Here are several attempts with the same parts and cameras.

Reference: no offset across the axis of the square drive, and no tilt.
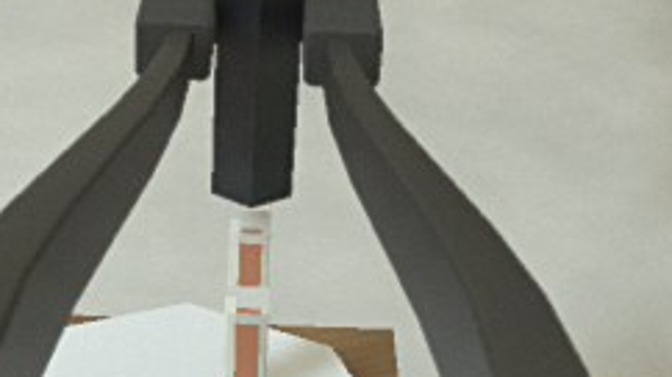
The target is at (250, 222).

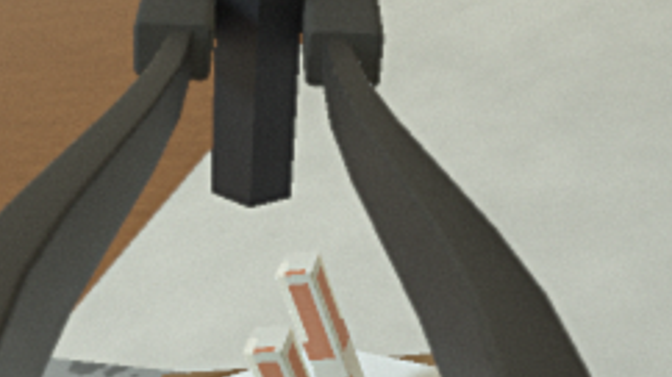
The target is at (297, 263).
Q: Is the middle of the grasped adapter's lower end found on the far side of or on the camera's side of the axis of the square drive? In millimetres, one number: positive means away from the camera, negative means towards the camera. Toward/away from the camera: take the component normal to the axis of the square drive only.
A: -4.4
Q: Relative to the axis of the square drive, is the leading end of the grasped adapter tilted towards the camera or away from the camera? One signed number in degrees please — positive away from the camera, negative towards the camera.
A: 8

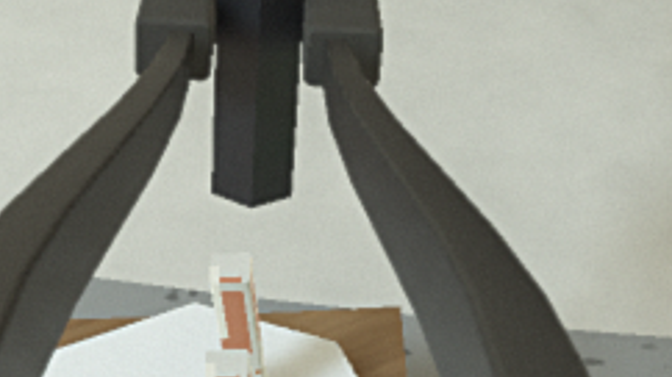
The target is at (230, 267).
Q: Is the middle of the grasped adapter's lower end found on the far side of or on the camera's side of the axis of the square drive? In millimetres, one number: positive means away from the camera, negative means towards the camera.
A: 5.0
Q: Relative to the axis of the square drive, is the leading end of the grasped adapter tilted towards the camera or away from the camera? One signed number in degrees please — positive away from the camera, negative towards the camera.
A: -10

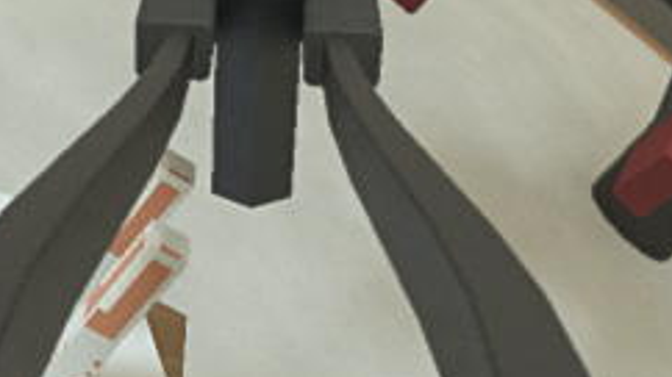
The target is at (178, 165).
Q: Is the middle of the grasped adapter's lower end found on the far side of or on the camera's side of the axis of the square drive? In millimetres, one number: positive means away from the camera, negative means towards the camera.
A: 3.4
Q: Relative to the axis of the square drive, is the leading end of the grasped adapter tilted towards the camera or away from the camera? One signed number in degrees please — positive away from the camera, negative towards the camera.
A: 12

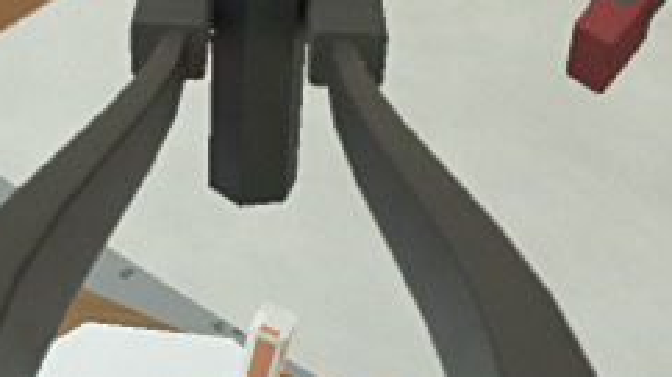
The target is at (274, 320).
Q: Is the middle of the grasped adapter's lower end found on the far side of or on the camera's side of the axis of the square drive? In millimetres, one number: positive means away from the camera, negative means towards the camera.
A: 3.1
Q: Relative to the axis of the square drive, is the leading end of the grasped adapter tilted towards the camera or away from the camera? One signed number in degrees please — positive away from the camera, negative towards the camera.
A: -8

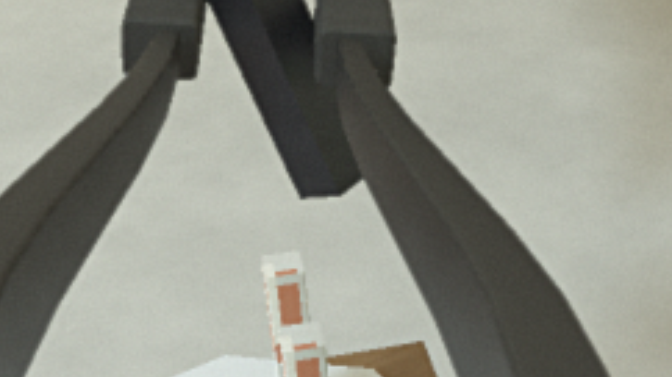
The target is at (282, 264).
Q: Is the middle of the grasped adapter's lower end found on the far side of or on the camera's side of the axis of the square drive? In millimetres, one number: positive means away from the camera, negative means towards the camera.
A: -4.3
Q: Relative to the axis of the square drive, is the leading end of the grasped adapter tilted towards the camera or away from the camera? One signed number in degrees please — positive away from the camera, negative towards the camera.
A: 0

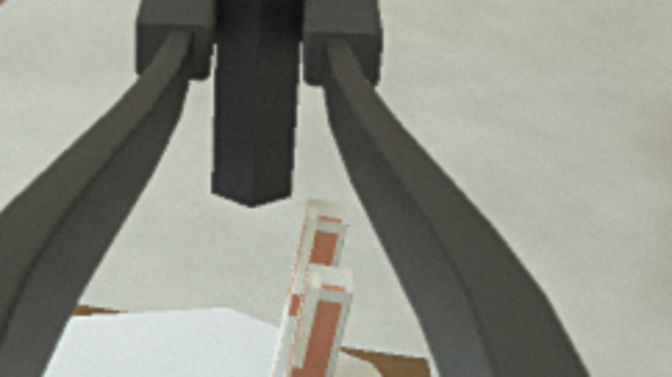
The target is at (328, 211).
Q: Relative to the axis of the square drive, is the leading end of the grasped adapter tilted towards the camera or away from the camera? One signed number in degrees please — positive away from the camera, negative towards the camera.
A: 6
